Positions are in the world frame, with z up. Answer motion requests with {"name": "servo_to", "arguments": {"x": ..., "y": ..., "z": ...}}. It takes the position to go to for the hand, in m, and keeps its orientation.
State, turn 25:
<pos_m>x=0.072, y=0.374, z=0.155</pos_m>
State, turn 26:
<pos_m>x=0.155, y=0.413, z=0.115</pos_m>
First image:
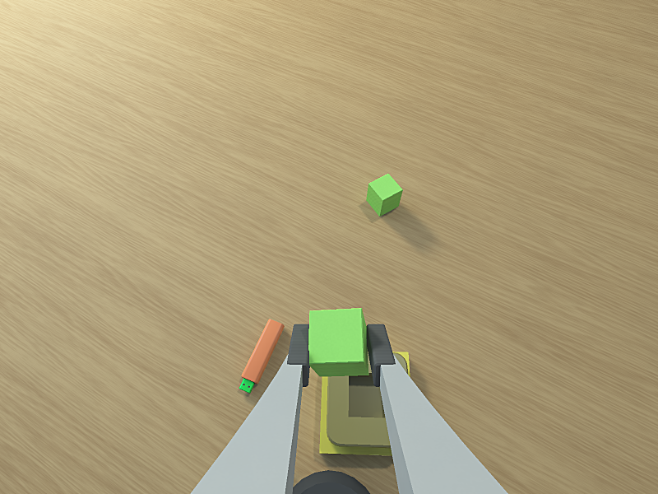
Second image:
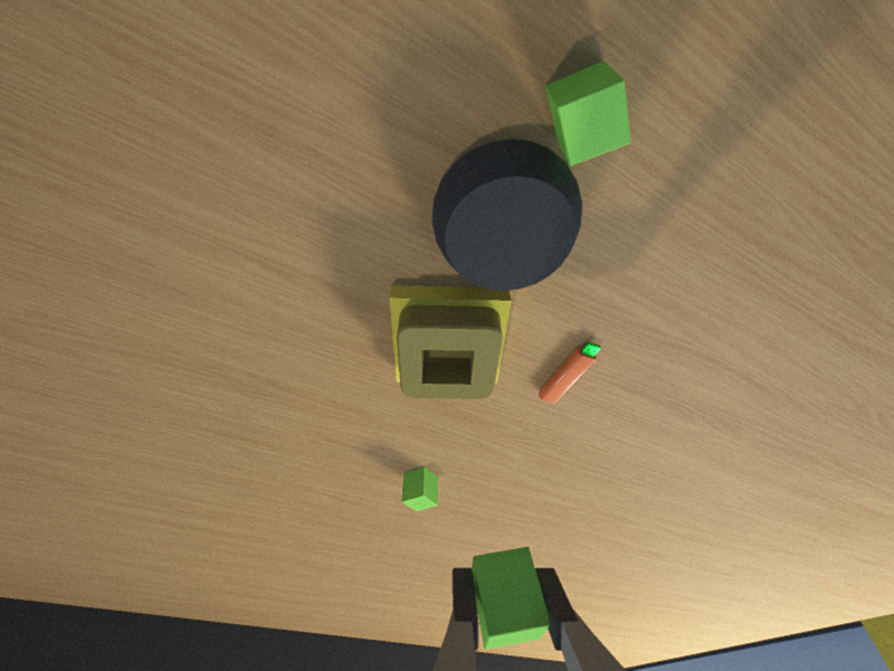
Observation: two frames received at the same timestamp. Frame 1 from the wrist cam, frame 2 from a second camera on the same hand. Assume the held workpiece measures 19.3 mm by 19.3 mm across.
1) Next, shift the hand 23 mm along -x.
{"name": "servo_to", "arguments": {"x": 0.132, "y": 0.413, "z": 0.115}}
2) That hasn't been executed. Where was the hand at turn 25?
x=0.072, y=0.374, z=0.155
